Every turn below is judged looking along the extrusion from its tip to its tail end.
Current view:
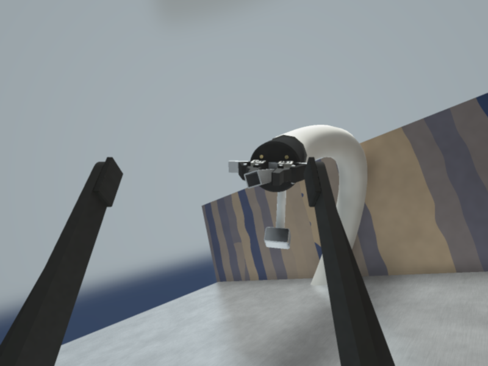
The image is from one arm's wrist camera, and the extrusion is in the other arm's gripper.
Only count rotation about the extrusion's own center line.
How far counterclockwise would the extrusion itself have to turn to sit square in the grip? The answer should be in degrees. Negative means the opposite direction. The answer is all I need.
-19
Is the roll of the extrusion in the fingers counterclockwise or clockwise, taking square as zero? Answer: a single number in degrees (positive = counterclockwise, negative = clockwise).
19
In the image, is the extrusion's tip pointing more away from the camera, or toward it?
Toward
